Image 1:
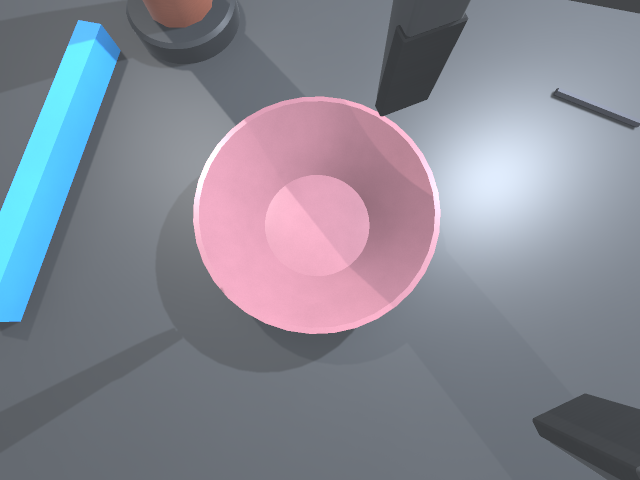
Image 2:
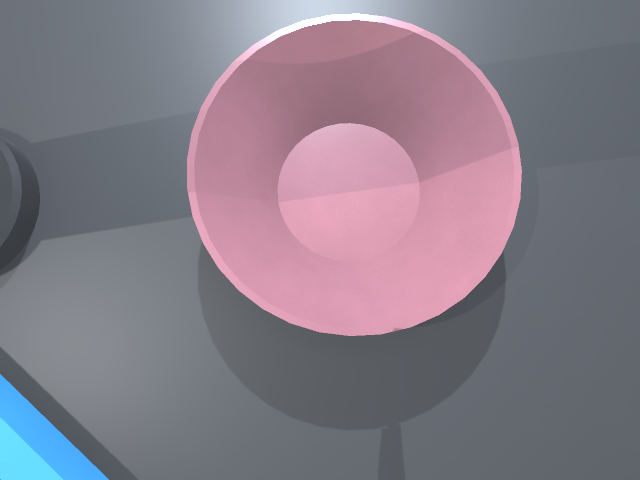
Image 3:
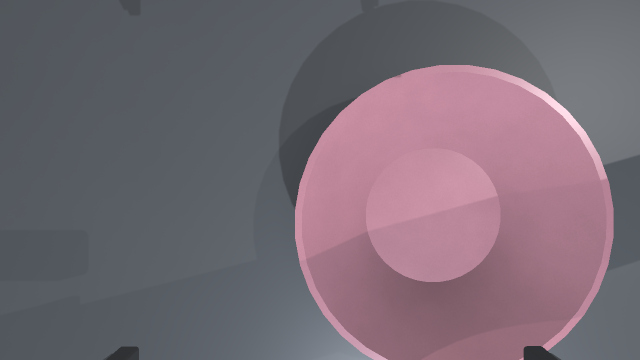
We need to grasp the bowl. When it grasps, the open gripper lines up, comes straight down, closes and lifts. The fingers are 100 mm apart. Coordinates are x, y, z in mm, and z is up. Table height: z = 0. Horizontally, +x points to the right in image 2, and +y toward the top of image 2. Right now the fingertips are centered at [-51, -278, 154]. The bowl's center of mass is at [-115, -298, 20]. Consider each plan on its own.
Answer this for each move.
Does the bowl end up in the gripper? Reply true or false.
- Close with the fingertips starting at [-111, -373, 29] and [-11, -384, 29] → false
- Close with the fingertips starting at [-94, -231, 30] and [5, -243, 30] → false
